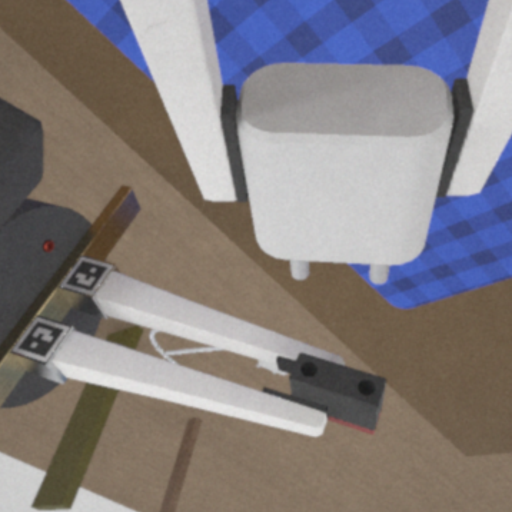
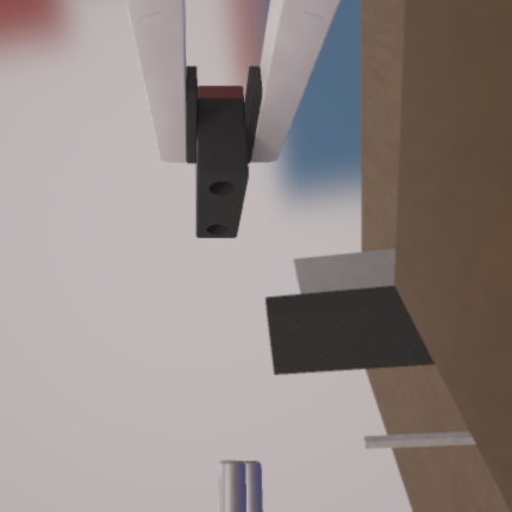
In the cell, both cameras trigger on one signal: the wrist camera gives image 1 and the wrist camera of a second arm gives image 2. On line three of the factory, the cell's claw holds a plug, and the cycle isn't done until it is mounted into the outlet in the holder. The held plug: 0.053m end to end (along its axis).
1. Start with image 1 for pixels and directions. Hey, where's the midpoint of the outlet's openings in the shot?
[337, 378]
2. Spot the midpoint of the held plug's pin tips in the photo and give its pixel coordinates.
[339, 275]
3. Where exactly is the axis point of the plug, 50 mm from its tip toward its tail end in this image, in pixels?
[343, 110]
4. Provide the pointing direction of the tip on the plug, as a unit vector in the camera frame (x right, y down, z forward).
[0.04, 0.55, 0.84]
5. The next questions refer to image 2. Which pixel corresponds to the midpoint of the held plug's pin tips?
[241, 460]
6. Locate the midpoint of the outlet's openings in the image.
[219, 210]
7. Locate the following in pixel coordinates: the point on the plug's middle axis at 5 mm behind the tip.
[242, 493]
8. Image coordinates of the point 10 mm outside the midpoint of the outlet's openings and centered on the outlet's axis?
[220, 250]
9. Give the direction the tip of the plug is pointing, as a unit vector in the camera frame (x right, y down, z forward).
[0.03, -0.90, 0.44]
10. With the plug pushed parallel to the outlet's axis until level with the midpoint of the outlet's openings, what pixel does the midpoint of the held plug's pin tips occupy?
[230, 209]
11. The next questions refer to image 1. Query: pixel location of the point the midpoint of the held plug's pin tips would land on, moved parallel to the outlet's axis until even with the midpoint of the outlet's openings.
[338, 370]
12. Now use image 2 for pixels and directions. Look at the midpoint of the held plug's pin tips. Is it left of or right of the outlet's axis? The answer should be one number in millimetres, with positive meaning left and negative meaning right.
-2.6
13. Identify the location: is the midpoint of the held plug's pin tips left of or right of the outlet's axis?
Right
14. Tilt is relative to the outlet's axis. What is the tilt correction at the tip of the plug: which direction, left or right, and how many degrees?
Left, 2°
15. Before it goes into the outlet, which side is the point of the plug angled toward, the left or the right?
It's angled toward the right.
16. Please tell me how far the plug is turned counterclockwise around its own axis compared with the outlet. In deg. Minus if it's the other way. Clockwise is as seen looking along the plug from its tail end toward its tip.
15
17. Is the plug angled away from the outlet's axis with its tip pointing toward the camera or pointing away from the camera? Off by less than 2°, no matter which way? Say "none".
none
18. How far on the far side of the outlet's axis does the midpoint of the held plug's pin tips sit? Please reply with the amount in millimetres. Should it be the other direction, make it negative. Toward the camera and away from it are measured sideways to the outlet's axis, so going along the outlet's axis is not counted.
-0.4
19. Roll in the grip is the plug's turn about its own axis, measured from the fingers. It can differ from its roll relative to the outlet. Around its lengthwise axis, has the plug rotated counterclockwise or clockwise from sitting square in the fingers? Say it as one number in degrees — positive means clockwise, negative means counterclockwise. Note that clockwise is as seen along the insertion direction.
6
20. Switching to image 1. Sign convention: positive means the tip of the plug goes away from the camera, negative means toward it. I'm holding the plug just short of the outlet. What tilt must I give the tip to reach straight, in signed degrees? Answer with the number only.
-2
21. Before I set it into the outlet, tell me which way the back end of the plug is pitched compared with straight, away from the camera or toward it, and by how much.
Toward the camera by 2°
